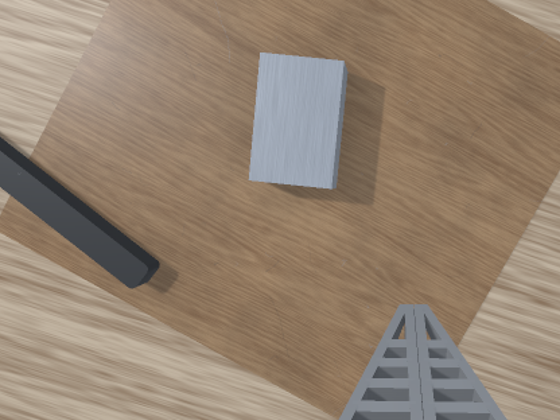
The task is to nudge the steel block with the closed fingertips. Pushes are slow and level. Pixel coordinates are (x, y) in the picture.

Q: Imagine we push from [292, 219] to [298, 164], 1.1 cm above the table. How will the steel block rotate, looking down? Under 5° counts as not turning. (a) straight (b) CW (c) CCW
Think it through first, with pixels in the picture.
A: In the picture, it goes mostly up.
The center of mass is at [300, 123].
The push's line passes through the center of mass.
Pushing up, through the center of mass, slides it with almost no turn.
Answer: a
